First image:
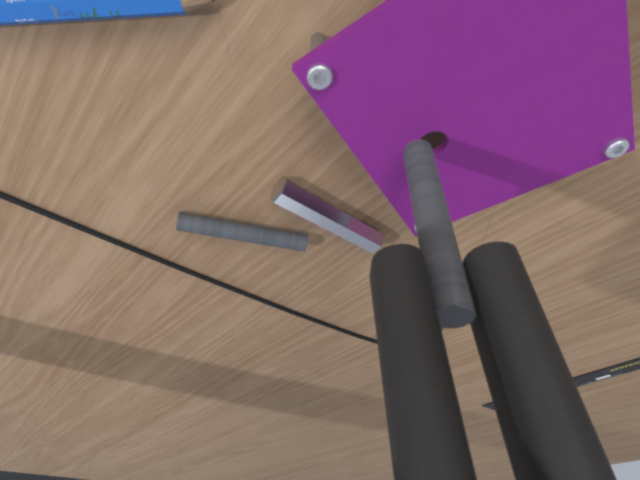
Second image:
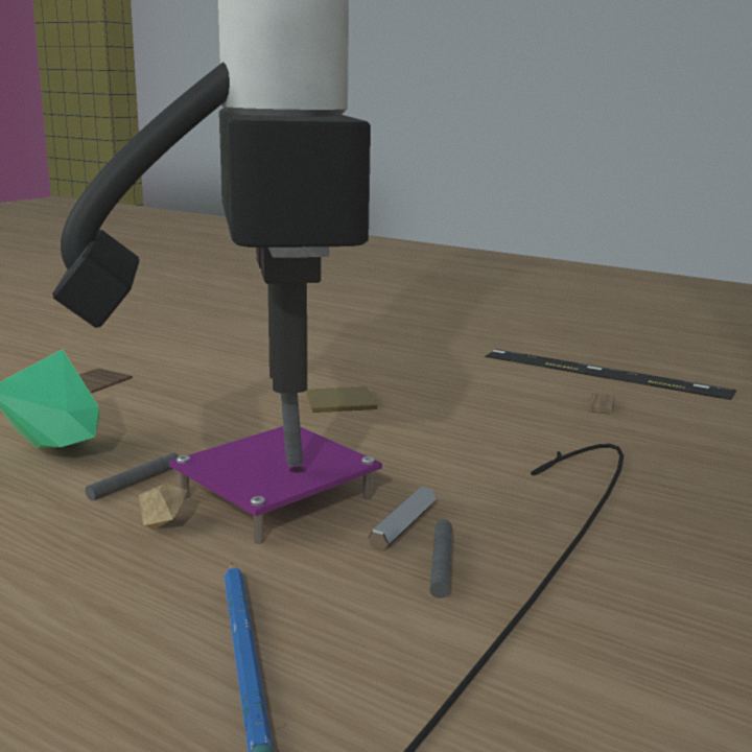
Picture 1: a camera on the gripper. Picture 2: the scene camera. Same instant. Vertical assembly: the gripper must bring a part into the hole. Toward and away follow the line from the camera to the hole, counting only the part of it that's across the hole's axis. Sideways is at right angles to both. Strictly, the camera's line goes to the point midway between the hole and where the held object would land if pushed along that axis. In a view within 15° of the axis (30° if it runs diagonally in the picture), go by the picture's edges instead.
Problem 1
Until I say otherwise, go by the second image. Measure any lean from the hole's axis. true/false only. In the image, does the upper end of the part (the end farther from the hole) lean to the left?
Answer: true
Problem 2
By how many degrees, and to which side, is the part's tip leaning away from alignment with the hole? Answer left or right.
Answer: 4 degrees, right
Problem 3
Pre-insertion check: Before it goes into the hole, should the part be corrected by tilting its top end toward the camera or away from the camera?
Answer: Its top end should be tilted 4° away from the camera.
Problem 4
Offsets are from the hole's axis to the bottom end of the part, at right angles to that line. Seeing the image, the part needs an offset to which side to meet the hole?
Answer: The right
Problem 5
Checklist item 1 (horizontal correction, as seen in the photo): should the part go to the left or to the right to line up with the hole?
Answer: Right
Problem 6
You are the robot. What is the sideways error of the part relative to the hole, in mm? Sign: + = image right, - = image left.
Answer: -1.9 mm
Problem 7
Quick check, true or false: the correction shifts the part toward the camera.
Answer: False
